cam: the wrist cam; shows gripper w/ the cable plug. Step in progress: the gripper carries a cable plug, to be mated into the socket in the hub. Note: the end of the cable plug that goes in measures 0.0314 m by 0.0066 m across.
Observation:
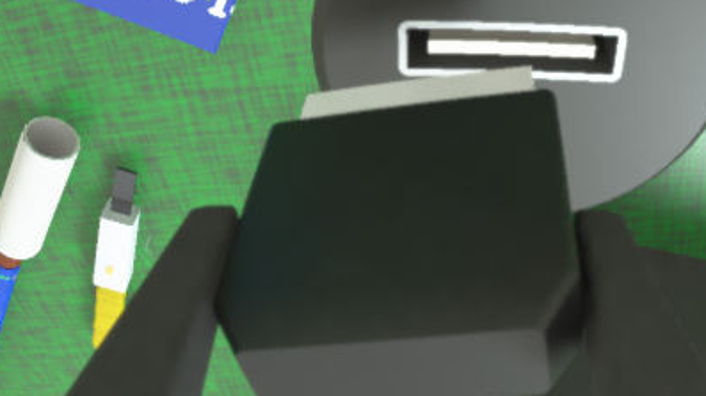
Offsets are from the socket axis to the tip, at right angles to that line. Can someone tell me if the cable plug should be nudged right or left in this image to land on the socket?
It should be nudged right.
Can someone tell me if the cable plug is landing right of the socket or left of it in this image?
It's landing left of it.
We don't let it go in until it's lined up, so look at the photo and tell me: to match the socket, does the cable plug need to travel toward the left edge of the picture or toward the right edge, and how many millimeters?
Toward the right edge, 13.4 mm
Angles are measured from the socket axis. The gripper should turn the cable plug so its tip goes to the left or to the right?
So the tip goes to the left.
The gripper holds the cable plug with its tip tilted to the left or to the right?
The tip is tilted to the right.
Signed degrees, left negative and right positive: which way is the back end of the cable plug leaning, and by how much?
-2°
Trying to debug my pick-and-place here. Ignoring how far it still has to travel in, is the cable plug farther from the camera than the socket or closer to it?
Farther
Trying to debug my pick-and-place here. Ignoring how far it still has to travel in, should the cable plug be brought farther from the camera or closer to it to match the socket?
Closer
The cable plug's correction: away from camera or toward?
Toward the camera.
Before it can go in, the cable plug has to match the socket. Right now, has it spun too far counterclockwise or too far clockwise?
counterclockwise
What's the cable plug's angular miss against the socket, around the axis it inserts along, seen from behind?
10 degrees counterclockwise
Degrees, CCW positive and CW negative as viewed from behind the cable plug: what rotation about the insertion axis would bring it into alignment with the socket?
-10°
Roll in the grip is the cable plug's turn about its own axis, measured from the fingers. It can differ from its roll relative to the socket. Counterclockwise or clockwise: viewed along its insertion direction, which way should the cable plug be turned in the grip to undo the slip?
It should be turned clockwise in the grip.
